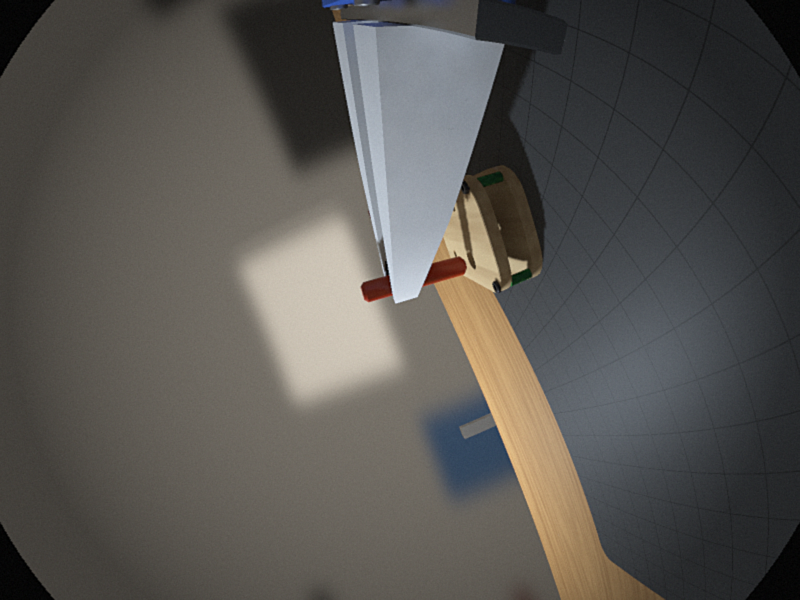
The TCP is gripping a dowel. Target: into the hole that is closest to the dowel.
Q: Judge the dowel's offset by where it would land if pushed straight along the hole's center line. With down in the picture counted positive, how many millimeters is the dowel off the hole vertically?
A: 1.3 mm
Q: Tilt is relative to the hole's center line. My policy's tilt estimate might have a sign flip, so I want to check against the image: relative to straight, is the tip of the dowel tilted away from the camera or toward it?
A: The tip is tilted away from the camera.
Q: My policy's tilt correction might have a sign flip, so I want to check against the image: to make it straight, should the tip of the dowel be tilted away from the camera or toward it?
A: The tip should be tilted toward the camera.
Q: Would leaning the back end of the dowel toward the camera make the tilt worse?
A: Yes
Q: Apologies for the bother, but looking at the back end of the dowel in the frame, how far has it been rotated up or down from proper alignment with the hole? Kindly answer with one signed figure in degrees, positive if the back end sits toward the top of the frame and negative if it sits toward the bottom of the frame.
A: +6°
